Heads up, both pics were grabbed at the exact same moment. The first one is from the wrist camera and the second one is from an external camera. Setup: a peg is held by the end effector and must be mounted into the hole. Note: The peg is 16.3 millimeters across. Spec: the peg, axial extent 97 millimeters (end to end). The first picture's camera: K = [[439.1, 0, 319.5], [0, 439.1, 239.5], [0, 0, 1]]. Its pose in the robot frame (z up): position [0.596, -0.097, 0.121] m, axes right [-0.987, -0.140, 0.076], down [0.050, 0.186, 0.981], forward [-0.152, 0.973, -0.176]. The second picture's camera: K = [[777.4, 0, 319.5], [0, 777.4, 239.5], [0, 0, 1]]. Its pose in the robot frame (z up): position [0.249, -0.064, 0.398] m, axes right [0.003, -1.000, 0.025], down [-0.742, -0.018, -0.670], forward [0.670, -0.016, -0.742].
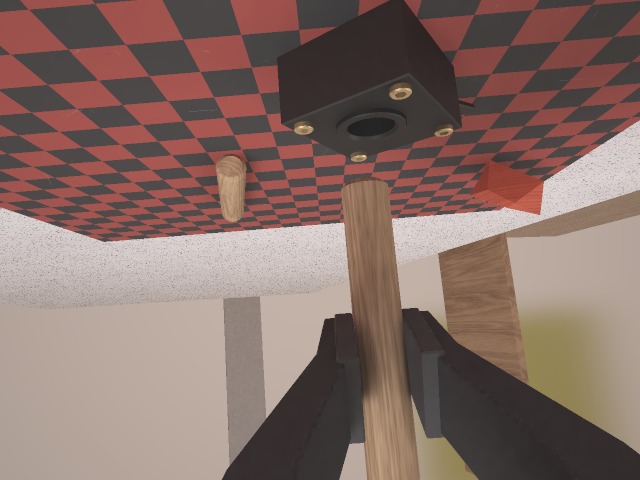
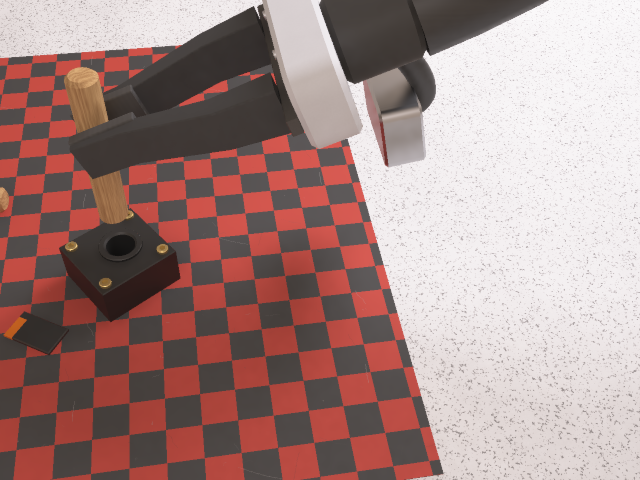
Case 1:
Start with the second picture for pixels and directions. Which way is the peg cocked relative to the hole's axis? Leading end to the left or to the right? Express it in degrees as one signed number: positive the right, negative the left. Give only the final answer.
0

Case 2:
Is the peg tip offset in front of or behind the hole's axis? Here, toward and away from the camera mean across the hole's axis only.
behind

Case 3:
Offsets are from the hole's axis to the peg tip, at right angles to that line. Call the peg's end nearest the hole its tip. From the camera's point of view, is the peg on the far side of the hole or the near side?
The far side
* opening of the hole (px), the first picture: (371, 129)
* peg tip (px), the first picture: (363, 182)
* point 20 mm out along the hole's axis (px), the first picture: (376, 183)
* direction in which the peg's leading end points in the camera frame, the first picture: [-0.08, -0.98, 0.18]
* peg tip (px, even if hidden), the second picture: (114, 215)
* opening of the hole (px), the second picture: (120, 243)
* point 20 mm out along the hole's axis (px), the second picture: (114, 220)
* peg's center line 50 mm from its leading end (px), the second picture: (98, 149)
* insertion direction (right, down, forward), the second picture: [-0.02, 0.67, 0.74]
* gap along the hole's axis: 19.2 mm
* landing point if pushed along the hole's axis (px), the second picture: (120, 238)
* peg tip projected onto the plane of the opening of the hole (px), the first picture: (358, 130)

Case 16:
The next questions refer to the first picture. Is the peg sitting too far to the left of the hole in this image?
Yes

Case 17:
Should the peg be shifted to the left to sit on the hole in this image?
No
